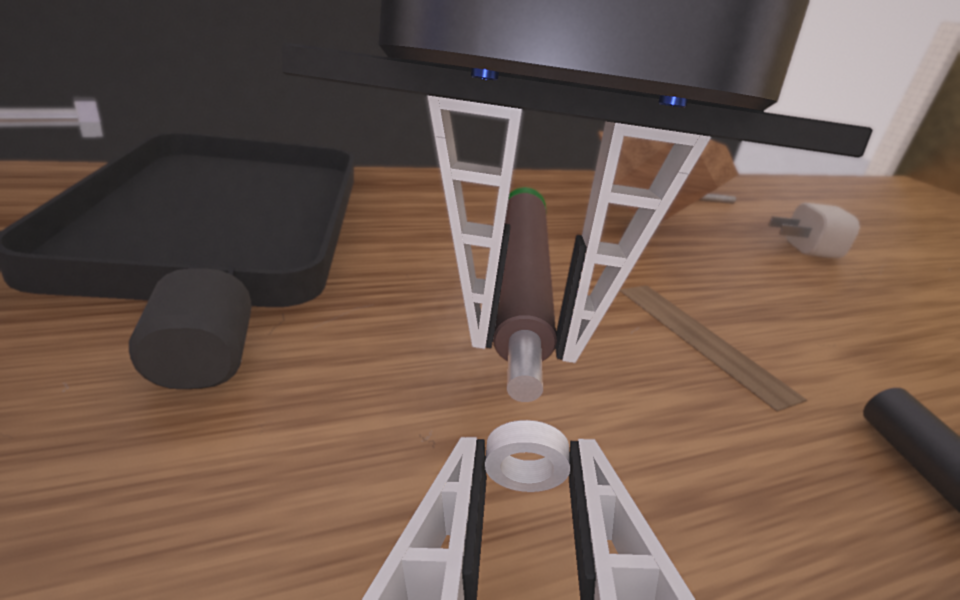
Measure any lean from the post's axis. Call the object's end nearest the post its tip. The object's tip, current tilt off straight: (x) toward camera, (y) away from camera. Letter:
x
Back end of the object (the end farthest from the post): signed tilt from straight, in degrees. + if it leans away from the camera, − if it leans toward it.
6°
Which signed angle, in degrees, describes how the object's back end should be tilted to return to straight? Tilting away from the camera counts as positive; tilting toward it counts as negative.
-6°
